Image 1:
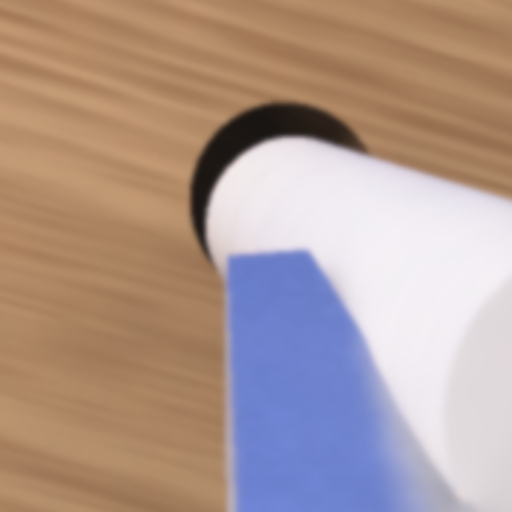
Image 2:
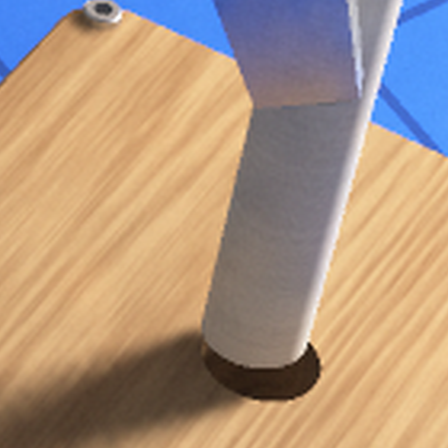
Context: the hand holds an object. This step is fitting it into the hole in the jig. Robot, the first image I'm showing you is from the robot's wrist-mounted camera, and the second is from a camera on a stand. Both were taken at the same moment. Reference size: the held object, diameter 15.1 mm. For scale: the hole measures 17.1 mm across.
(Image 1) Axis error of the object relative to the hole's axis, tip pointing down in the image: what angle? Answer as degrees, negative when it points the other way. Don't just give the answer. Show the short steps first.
Tip at [295, 227]
50 mm back along its center line: [448, 319]
If it were straight, that would be at [476, 290]
The difference has a component of 28.5 px down in the image
At about 17.73 px/mm, that's 28.5 / 17.73 = 1.6 mm
Its tail end leans asin(1.6 / 50) = 2° that way, so its tip points up in the image
So: -2

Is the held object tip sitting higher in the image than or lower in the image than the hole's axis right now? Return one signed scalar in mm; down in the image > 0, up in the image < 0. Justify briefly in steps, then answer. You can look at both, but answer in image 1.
Tip at [295, 227], hole at [286, 200]
Gap along the axis ≈ 4.3 mm
Pushed straight in, it lands at [285, 223]
Its miss has a component of 23.6 px down in the image
Scale that way ≈ 11.68 px/mm
Offset = 23.6 / 11.68 = 2.0 mm
So: 2.0

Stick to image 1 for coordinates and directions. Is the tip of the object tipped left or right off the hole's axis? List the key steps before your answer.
Tip at [295, 227]
50 mm back along its center line: [448, 319]
If it were straight, that would be at [476, 290]
The difference has a component of 28.4 px left
At about 16.94 px/mm, that's 28.4 / 16.94 = 1.7 mm
Its tail end leans asin(1.7 / 50) = 2° that way, so its tip points right
So: right
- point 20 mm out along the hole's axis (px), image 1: [339, 215]
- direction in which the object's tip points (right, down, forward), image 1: [-0.06, 0.09, 0.99]
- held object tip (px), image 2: [254, 332]
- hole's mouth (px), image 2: [261, 358]
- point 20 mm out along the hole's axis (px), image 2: [294, 252]
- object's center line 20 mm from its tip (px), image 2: [283, 220]
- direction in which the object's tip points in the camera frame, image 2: [-0.09, 0.66, 0.75]
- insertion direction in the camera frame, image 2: [-0.12, 0.62, 0.77]
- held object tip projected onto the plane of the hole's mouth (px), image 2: [247, 354]

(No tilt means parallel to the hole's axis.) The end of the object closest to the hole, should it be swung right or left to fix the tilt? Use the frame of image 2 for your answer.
It should be swung left.

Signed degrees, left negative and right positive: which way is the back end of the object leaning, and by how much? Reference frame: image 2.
-2°
